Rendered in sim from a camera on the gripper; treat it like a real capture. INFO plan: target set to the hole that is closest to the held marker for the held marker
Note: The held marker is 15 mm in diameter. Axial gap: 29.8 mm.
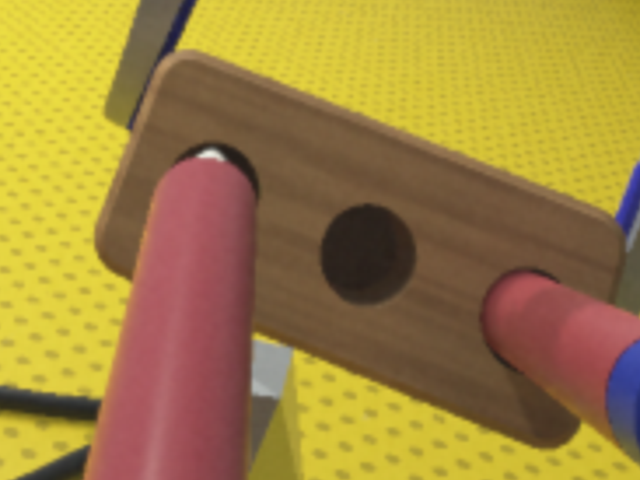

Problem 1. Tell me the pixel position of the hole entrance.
(212, 192)
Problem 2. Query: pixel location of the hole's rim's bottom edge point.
(211, 244)
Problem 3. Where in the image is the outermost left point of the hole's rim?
(164, 192)
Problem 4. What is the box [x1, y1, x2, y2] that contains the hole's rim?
[164, 141, 260, 244]
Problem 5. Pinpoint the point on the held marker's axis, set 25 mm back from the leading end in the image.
(204, 208)
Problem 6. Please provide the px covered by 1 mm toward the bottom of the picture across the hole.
6.0
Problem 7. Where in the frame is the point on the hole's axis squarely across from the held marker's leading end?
(206, 197)
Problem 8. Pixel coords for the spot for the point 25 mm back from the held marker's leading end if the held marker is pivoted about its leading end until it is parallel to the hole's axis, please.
(207, 151)
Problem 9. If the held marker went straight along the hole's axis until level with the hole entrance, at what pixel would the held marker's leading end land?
(217, 152)
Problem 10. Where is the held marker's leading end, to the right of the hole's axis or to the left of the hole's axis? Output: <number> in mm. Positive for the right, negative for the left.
+0.8
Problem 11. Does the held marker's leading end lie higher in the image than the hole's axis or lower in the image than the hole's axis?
higher
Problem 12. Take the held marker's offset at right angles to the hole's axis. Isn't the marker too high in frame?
Yes
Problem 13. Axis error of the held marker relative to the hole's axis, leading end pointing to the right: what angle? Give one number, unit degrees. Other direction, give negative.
+1
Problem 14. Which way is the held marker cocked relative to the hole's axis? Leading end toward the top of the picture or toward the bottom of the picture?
up
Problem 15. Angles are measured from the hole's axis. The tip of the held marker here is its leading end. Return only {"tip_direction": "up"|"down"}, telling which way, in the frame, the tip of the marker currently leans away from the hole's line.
{"tip_direction": "up"}
